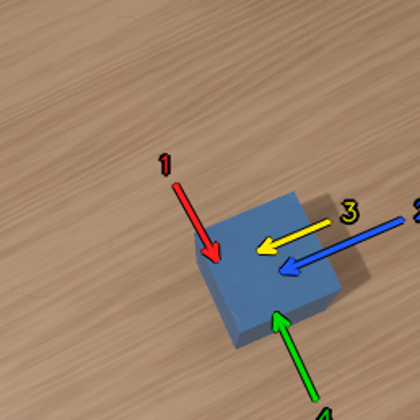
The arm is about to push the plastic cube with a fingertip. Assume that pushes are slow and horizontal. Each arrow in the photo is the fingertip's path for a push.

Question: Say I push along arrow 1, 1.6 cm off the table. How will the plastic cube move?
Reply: It slides, and turns counterclockwise by about 25° (seen from above).

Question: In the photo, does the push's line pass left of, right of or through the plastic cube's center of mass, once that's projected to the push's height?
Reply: Left of it
